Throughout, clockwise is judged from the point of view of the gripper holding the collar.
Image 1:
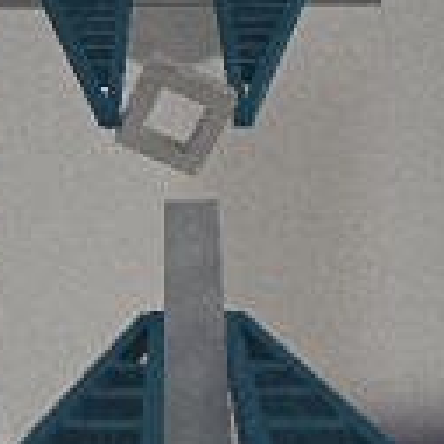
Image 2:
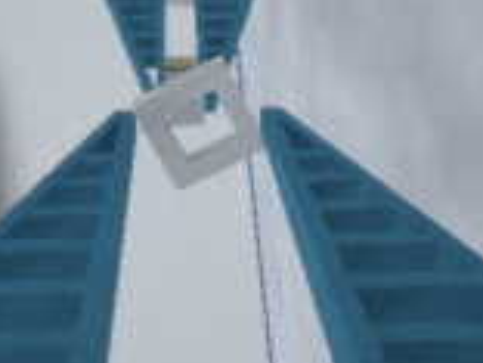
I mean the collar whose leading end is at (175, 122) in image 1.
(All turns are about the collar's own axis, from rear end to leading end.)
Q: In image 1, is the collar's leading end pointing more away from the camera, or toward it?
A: toward

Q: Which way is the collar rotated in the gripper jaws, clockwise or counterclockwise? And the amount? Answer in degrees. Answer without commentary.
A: counterclockwise, 26 degrees
